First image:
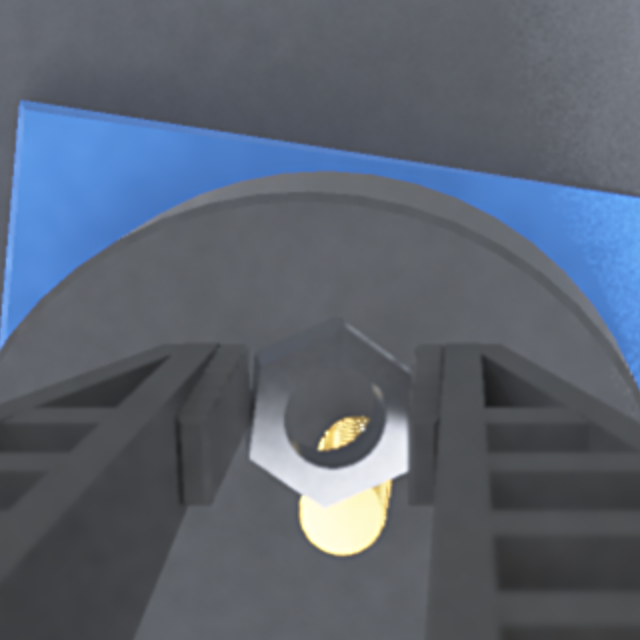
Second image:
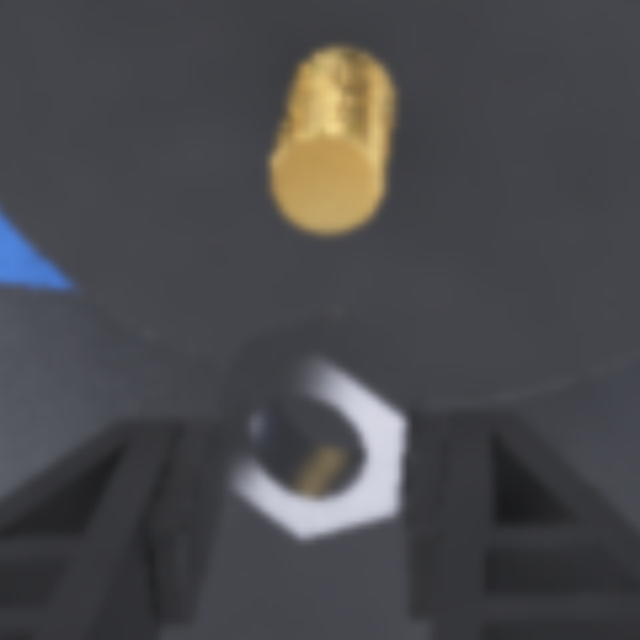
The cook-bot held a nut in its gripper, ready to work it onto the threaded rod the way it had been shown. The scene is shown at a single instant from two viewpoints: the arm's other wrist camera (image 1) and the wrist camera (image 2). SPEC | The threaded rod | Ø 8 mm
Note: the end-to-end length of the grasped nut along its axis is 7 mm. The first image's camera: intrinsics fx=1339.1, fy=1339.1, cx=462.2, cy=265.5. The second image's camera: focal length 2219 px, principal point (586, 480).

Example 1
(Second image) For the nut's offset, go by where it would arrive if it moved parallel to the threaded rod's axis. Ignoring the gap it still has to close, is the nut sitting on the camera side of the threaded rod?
No

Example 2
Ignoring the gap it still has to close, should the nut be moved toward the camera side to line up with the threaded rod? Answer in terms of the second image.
Yes

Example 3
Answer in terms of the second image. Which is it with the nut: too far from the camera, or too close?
Too far from the camera, 13 mm.

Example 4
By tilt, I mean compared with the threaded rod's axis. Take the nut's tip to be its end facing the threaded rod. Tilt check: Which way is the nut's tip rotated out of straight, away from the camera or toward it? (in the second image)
The tip is rotated 6° toward the camera.

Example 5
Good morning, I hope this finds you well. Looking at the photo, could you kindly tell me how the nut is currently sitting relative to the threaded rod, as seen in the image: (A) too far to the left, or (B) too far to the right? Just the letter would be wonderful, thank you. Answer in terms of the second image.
B

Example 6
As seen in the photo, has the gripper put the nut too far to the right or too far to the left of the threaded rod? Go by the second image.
It has put it too far to the right.

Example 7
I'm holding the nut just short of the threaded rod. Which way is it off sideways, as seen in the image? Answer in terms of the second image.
Right.

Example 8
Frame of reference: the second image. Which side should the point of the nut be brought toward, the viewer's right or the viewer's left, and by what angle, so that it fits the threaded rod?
The viewer's left, 12°
